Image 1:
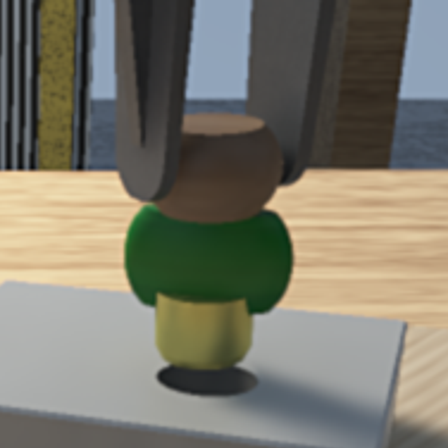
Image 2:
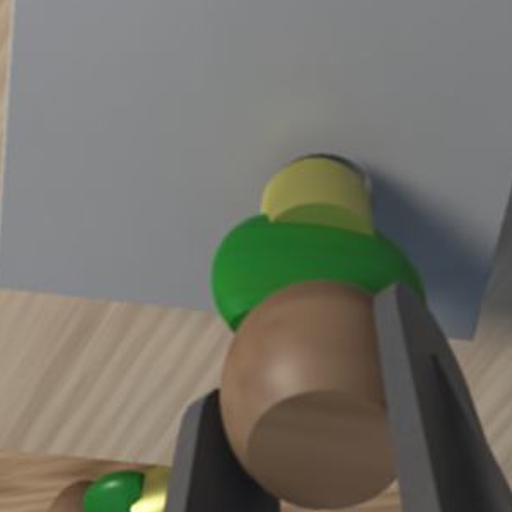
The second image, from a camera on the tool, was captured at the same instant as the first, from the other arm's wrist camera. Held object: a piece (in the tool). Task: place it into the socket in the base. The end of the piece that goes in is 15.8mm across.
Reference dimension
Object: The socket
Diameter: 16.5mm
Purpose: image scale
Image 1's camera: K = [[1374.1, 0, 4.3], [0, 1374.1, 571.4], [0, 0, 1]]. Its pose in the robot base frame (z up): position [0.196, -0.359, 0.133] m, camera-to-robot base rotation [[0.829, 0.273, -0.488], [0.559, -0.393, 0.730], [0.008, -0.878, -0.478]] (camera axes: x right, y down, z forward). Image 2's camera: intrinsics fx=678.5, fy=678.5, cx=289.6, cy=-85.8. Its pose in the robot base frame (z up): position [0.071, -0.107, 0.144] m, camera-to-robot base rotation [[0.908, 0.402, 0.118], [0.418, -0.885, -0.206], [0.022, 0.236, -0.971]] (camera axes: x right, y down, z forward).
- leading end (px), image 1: [202, 354]
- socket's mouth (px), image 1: [207, 378]
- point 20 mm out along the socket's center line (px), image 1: [217, 256]
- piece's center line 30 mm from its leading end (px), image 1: [211, 168]
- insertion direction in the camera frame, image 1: [-0.01, 0.88, 0.48]
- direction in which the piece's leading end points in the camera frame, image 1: [0.03, 0.87, 0.49]
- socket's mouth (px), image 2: [321, 201]
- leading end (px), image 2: [315, 197]
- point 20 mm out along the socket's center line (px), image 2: [331, 305]
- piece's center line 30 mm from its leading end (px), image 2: [323, 386]
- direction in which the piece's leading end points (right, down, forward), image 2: [0.01, -0.26, 0.97]
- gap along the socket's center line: 3.0 mm
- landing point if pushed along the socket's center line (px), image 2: [314, 185]
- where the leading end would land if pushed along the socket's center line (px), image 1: [201, 371]

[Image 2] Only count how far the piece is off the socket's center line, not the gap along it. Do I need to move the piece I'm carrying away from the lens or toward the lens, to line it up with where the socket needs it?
I need to move it away from the lens.

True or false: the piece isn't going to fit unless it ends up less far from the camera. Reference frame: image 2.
False

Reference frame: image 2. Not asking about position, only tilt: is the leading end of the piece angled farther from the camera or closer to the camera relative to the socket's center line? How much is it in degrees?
closer, 1°

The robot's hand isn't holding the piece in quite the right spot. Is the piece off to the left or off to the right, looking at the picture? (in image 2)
It's off to the left.

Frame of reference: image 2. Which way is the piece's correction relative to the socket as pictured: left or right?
Right

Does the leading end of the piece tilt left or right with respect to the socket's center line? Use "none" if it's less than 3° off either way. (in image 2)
none

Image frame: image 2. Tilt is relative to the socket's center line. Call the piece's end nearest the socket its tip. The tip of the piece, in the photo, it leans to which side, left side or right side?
right
